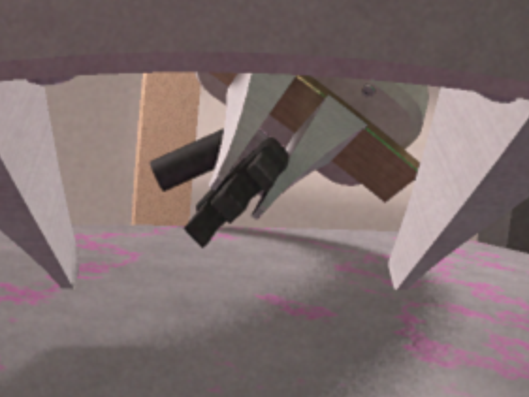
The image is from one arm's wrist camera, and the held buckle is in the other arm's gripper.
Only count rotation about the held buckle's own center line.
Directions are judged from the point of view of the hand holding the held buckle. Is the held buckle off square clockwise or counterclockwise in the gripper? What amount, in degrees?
11 deg counterclockwise
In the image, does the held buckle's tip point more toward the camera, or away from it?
Toward
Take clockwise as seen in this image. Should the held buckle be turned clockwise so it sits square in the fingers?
No
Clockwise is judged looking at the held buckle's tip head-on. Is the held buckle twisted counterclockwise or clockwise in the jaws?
Clockwise
